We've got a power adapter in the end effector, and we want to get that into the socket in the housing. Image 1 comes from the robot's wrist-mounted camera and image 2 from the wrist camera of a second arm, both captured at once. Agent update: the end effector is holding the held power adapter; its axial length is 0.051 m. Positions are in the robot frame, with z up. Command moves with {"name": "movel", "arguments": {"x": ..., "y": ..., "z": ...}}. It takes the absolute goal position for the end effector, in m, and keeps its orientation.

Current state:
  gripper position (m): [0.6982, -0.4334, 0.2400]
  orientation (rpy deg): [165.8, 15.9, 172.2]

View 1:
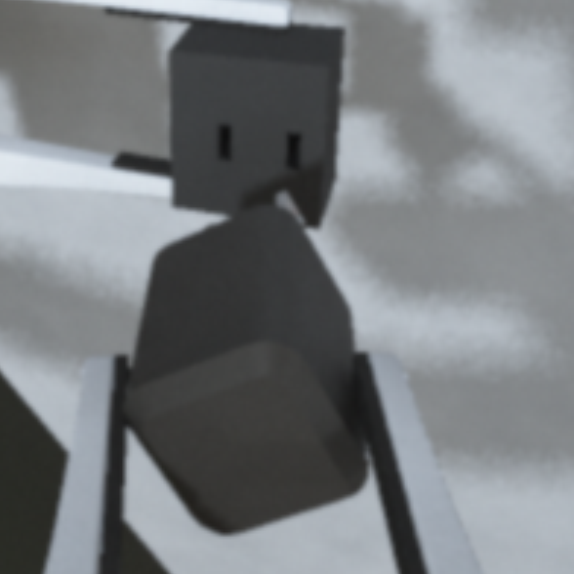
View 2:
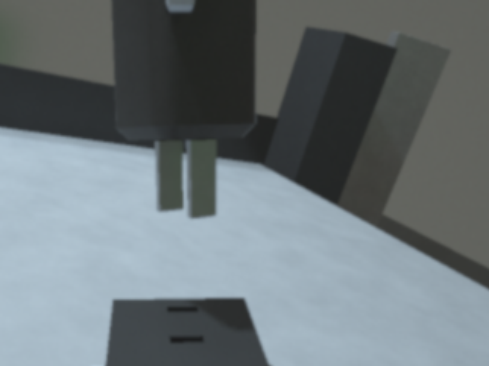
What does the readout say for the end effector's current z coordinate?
0.2400

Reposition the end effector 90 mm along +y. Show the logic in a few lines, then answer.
Now at [0.6982, -0.4334, 0.2400]
Move by [0.0000, 0.0900, 0.0000]
x: 0.6982 + 0.0000 = 0.6982
y: -0.4334 + 0.0900 = -0.3434
z: 0.2400 + 0.0000 = 0.2400
Final answer: {"name": "movel", "arguments": {"x": 0.6982, "y": -0.3434, "z": 0.2400}}
